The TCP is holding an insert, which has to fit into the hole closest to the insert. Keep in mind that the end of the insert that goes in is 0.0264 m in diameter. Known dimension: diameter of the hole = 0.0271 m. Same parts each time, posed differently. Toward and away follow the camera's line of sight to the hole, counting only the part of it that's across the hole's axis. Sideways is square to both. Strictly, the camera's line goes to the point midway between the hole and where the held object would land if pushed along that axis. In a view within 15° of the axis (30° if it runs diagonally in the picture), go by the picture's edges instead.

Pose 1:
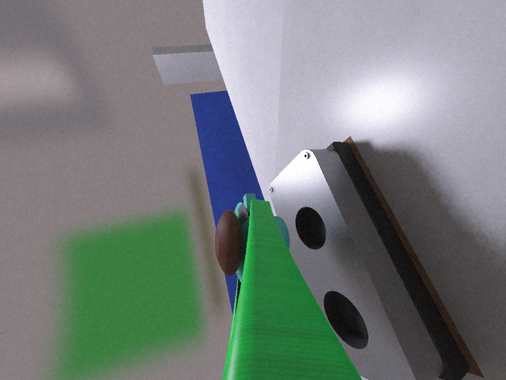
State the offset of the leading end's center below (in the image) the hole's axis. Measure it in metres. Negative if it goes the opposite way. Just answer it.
0.0016
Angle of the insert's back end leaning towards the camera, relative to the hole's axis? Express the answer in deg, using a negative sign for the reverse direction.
-3.5
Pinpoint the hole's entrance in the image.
(309, 227)

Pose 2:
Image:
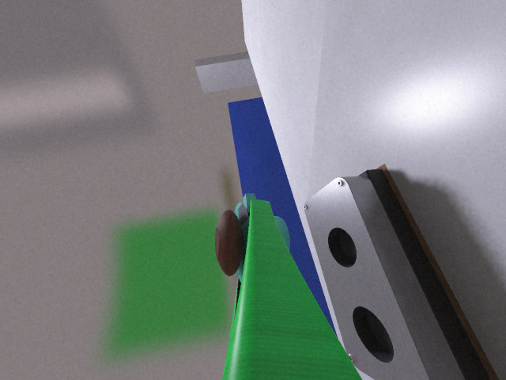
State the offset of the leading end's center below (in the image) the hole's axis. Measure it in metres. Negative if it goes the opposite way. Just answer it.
-0.0115
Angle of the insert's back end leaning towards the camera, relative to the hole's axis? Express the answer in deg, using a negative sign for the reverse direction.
5.0
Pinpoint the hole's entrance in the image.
(340, 246)

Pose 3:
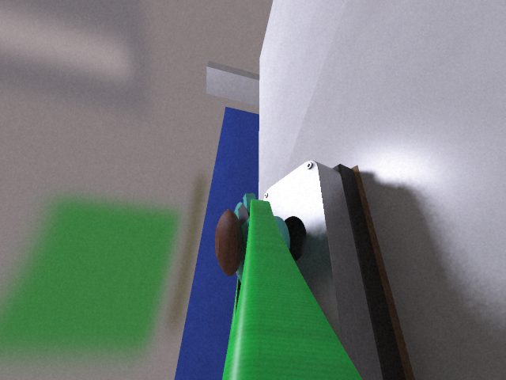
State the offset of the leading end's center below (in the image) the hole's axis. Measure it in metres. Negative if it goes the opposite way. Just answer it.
0.0012
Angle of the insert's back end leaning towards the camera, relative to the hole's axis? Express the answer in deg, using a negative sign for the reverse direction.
-7.6
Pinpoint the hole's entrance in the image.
(290, 238)

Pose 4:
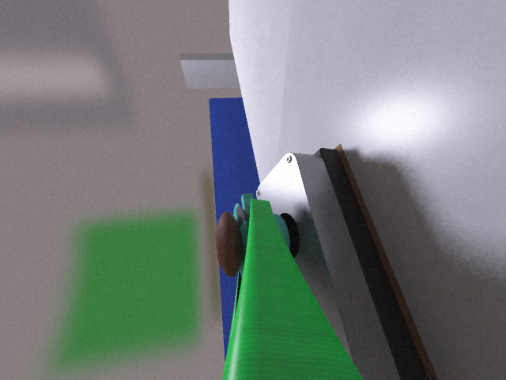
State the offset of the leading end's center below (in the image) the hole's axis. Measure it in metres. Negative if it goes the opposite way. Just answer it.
0.0000
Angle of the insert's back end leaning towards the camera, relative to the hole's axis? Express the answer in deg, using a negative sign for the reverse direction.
-6.4
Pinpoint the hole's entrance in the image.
(286, 235)

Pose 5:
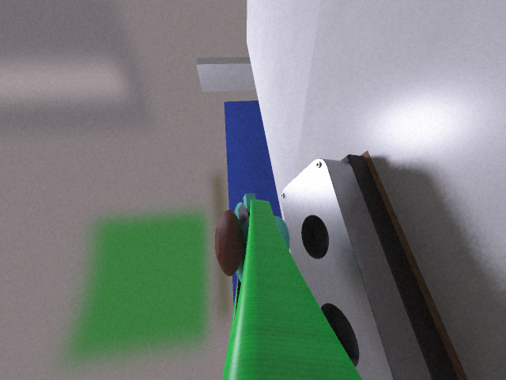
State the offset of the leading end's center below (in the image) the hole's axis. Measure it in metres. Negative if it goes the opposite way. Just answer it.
0.0000
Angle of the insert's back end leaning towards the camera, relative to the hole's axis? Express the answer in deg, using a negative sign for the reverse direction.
0.0
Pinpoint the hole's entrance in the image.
(313, 236)

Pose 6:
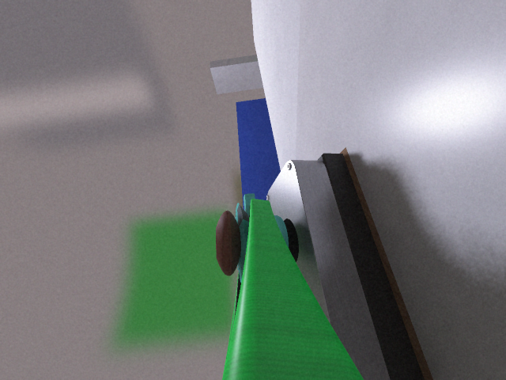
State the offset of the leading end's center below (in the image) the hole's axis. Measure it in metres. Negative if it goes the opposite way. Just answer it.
-0.0021
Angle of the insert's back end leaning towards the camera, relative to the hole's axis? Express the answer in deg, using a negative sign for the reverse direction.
0.0
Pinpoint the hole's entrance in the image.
(288, 240)

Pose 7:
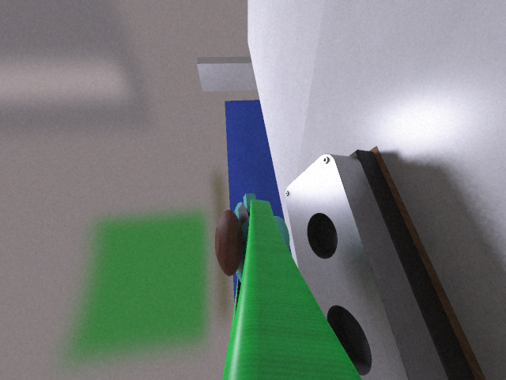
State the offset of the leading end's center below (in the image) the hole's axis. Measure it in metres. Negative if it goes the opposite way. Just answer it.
0.0005
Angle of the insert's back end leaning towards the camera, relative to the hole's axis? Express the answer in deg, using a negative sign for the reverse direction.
0.0
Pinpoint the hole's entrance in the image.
(320, 235)

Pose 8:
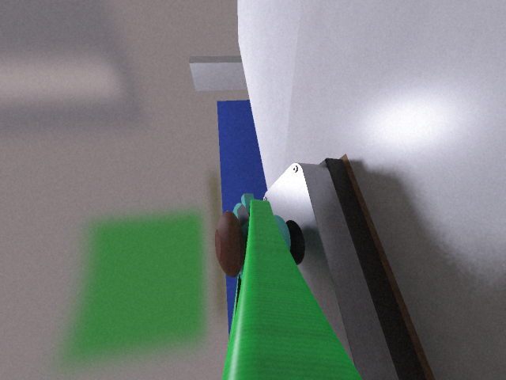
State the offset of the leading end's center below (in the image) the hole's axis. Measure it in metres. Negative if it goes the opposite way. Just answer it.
-0.0035
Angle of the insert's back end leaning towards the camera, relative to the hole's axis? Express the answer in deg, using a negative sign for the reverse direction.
1.5
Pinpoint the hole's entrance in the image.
(291, 241)
